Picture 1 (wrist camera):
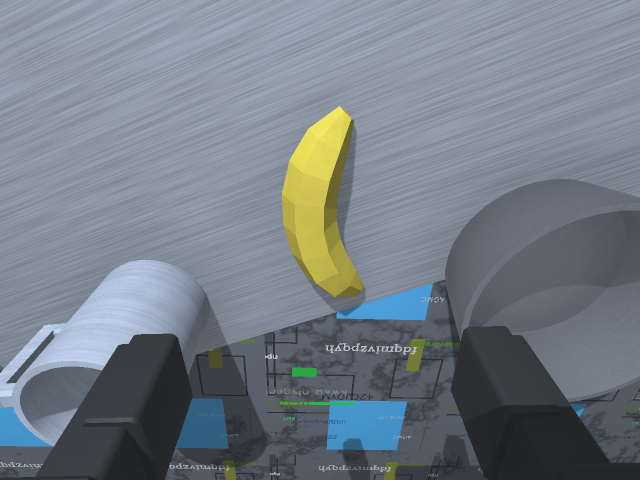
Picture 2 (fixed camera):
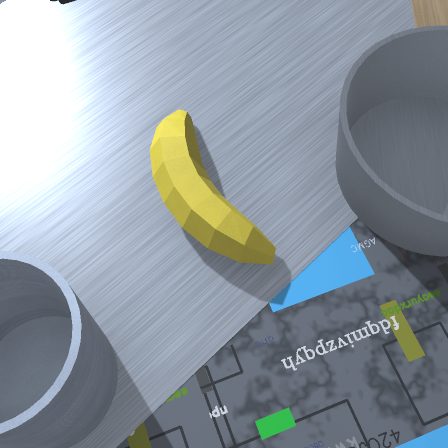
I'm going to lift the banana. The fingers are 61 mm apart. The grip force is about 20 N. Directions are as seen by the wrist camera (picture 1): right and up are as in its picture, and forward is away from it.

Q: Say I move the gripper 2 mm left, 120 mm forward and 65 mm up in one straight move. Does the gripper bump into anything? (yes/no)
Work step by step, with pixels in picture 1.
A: Path of the gripper's tip: [321, 363] to [317, 172]
Height above the table: 149 mm to 13 mm
Nothing is in the way.
Answer: no
